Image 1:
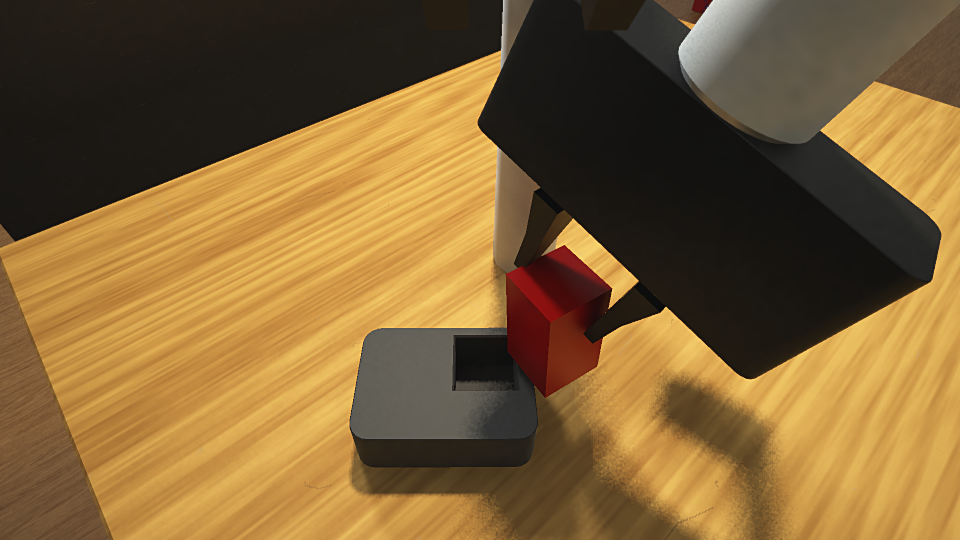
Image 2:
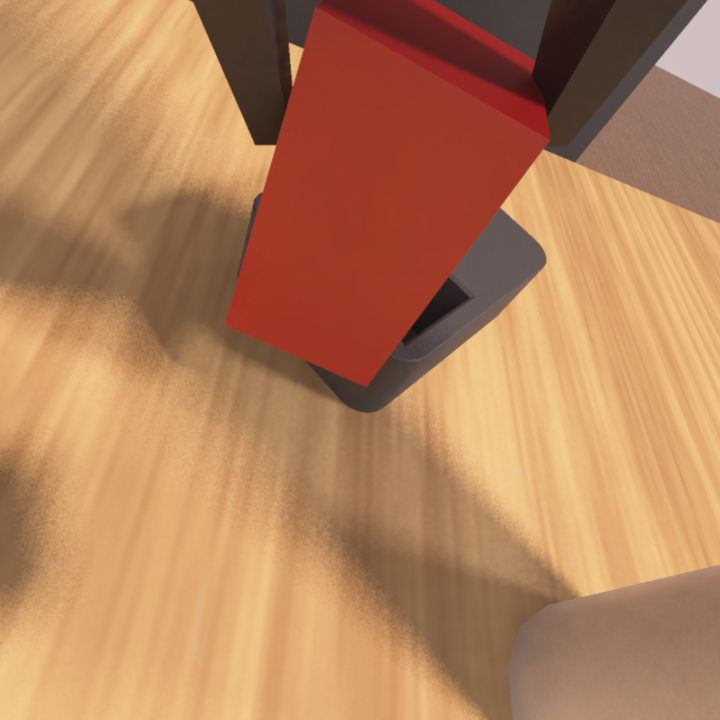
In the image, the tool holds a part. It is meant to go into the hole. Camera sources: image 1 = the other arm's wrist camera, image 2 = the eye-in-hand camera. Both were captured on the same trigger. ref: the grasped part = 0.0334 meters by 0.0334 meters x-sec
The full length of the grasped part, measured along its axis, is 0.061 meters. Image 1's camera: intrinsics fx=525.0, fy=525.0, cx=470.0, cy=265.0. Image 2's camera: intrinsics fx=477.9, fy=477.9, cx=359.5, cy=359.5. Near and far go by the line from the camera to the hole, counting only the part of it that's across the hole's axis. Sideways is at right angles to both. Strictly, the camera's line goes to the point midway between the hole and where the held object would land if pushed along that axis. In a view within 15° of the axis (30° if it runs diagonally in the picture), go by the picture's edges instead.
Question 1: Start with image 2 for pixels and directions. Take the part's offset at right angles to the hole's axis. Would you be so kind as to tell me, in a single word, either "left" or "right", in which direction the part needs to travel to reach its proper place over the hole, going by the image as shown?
right

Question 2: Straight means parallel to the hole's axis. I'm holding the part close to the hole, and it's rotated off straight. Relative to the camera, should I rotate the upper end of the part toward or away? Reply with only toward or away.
toward

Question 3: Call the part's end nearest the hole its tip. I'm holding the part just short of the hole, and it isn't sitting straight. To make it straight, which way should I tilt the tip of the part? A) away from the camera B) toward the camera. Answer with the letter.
A

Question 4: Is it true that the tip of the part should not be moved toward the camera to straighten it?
Yes

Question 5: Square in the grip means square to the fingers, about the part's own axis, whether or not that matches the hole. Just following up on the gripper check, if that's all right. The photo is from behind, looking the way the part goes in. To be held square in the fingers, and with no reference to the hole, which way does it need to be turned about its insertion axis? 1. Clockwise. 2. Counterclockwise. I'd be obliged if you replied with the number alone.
2

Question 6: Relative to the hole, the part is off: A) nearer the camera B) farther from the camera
A

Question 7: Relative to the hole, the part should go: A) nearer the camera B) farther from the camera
B

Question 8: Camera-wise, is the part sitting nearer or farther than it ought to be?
nearer

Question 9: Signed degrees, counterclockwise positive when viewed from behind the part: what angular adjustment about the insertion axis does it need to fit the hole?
-31
